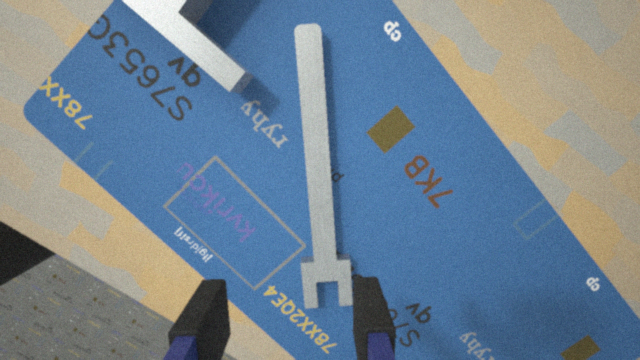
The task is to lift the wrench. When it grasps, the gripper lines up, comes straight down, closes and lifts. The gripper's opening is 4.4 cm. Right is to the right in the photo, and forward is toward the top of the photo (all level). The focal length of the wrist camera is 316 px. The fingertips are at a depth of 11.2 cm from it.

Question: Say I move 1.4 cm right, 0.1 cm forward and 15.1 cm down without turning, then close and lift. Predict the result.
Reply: It's held firmly, and lifts cleanly.

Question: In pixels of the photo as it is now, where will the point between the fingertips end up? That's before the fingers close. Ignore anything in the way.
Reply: [322, 190]

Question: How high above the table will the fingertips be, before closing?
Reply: 0.7 cm

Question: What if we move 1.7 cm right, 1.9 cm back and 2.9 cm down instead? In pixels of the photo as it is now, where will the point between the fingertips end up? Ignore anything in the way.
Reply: [333, 303]

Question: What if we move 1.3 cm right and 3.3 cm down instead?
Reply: [326, 261]

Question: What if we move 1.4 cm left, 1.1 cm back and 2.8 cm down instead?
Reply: [265, 289]

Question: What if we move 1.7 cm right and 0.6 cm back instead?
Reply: [338, 320]

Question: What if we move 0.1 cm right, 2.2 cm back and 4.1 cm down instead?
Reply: [300, 294]

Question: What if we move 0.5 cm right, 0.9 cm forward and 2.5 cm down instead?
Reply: [306, 251]

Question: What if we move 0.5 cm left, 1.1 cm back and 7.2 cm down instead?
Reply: [292, 246]
